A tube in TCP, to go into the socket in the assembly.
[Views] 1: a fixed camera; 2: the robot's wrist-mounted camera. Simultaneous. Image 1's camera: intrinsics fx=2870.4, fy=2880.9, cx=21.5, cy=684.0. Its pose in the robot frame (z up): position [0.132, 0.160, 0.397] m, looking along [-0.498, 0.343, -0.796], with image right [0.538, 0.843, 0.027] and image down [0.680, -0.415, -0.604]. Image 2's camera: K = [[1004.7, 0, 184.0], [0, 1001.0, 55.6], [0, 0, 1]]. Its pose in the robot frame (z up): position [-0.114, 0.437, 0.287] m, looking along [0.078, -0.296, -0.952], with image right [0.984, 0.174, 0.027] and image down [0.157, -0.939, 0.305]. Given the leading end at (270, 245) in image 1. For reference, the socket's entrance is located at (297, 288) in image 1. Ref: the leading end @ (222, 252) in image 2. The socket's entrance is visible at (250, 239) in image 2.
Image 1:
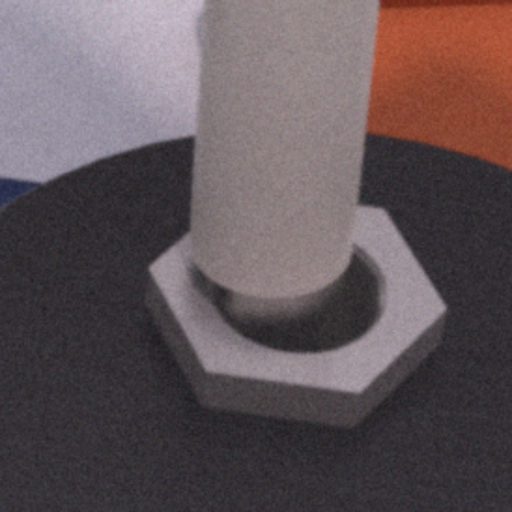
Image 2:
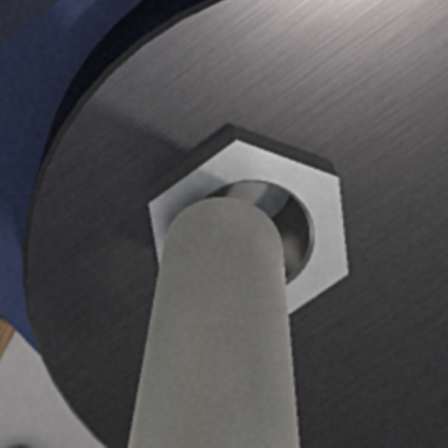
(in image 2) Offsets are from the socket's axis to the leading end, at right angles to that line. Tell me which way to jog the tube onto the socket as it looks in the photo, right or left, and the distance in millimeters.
Right, 5 millimeters
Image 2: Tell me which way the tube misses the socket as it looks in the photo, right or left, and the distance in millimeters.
Left, 5 millimeters
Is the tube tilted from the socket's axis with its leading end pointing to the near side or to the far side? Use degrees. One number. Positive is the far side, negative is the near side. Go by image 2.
3.2
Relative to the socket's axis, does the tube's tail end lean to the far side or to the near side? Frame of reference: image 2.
near side
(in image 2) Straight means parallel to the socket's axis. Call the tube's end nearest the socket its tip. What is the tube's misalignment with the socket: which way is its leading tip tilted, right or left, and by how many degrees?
Right, 4.3 degrees
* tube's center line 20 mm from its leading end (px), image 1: (280, 125)
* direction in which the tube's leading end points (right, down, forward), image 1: [0.00, 0.67, 0.74]
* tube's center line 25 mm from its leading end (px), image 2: (219, 321)
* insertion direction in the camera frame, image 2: [-0.03, -0.30, 0.95]
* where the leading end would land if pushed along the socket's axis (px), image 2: (221, 241)
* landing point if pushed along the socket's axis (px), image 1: (267, 267)
